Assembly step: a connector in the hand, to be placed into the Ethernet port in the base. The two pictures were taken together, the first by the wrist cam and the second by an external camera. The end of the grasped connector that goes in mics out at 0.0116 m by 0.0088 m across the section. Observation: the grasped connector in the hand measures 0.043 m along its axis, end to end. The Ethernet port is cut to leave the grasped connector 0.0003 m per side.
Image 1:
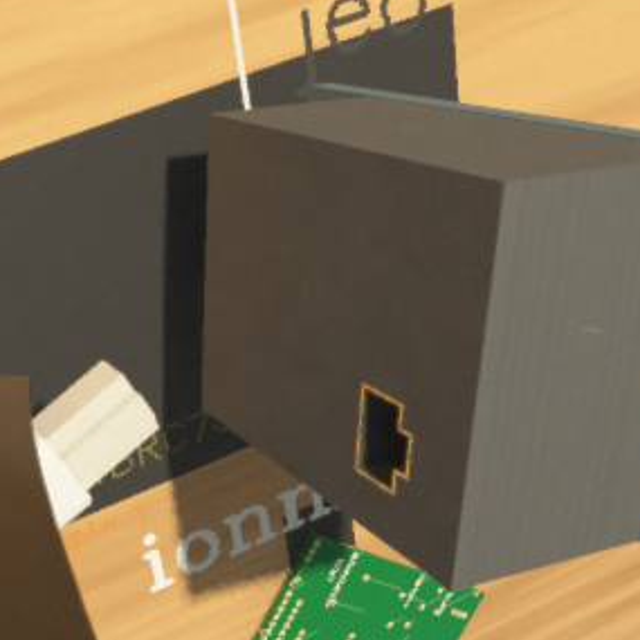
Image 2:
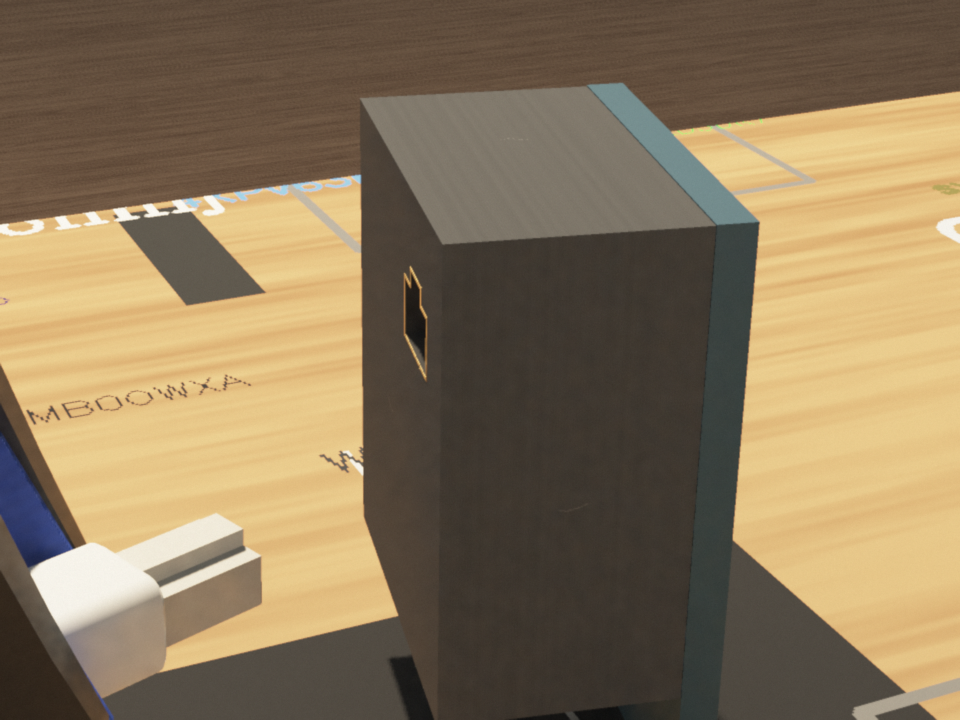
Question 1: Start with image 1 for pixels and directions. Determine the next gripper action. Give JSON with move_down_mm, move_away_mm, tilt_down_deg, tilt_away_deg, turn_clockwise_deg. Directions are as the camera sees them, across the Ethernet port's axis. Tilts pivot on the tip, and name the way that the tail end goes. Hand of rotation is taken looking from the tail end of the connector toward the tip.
{"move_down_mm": 13.1, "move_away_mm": -25.4, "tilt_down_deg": -29, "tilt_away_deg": -15, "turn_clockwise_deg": 0}
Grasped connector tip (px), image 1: [131, 393]
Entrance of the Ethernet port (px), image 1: [378, 438]
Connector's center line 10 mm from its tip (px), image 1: [81, 436]
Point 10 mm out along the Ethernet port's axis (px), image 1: [313, 452]
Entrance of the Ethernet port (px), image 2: [415, 326]
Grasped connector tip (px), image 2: [231, 560]
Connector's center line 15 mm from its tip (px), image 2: [128, 605]
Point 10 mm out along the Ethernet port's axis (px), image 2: [329, 333]
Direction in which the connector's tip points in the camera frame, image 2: [0.70, -0.27, 0.66]
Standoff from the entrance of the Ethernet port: 22.3 mm
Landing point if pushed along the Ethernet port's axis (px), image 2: [415, 542]
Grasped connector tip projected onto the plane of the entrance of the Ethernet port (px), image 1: [259, 369]

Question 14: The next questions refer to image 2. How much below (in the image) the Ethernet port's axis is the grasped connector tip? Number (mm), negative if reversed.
+25.4
